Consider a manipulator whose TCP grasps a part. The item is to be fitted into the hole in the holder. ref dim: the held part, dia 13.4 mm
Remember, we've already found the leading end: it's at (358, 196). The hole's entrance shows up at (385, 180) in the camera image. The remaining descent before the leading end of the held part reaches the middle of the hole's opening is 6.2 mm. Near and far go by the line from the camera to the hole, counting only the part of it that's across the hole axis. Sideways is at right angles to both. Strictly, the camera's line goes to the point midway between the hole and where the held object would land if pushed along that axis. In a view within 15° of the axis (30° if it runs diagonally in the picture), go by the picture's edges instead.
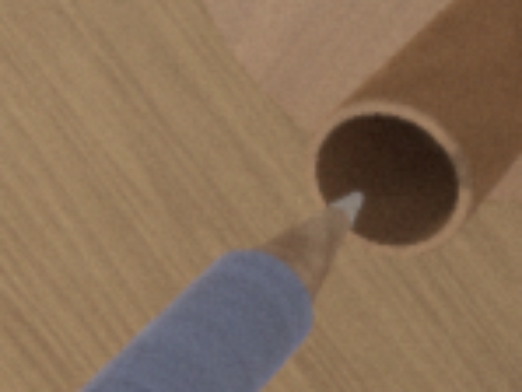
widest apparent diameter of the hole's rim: 150 px
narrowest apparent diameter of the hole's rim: 126 px
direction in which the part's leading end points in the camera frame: [0.59, -0.38, 0.71]
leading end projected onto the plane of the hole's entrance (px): (376, 177)
